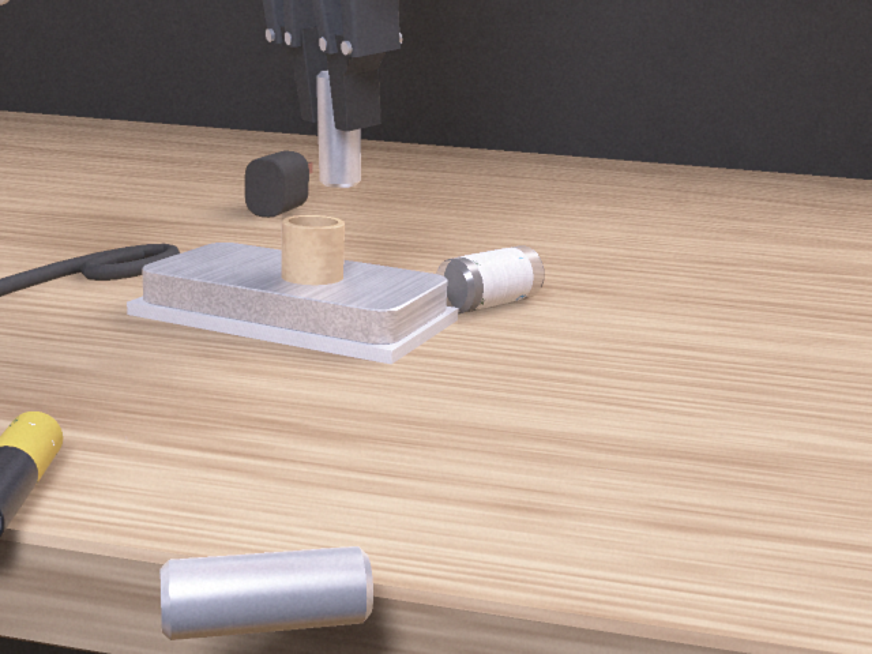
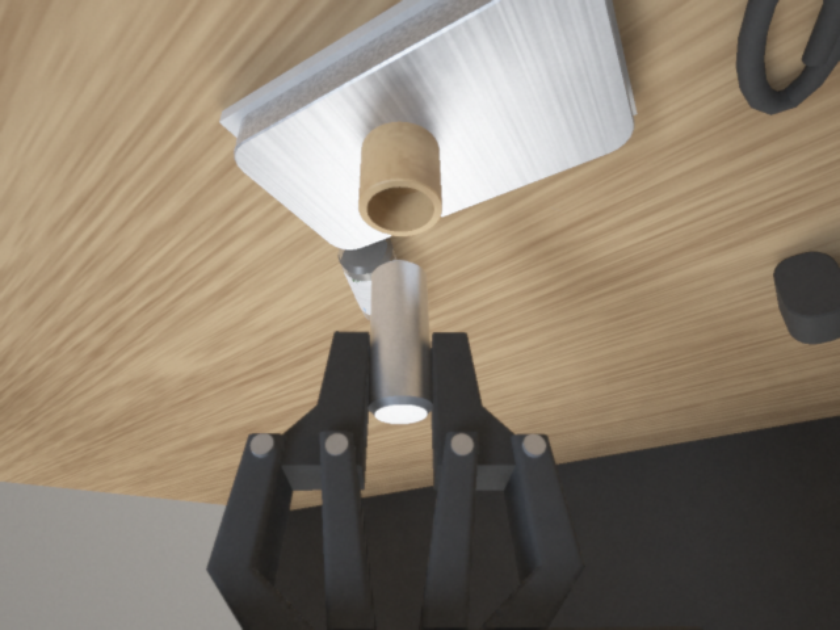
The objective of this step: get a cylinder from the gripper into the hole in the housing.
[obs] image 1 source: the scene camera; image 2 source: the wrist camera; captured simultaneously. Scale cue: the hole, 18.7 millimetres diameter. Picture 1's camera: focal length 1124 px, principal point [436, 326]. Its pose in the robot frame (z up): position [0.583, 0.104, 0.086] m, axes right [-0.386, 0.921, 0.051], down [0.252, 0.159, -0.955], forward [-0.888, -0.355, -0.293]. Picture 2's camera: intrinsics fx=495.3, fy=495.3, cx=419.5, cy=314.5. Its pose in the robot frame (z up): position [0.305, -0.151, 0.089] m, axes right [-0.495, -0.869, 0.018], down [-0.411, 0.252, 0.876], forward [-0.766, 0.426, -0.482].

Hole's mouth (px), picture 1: [313, 221]
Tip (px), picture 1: [340, 184]
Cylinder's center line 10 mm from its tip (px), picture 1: [339, 158]
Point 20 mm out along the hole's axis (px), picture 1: [314, 168]
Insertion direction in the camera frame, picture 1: [-0.05, 0.95, 0.29]
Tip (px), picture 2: [399, 273]
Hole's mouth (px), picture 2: [400, 210]
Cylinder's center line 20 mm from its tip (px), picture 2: [400, 335]
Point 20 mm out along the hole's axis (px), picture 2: [400, 270]
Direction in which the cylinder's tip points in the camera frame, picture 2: [-0.03, -0.85, 0.52]
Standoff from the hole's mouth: 13 mm
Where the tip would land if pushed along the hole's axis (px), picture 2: [399, 235]
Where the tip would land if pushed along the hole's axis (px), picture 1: [339, 219]
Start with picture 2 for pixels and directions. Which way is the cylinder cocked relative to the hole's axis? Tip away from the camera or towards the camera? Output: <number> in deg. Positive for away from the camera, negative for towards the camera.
2.8
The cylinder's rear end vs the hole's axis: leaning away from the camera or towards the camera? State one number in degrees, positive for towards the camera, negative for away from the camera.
2.8
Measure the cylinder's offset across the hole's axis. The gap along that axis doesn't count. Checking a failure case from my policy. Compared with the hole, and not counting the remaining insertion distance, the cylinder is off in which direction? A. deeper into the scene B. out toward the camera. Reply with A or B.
A
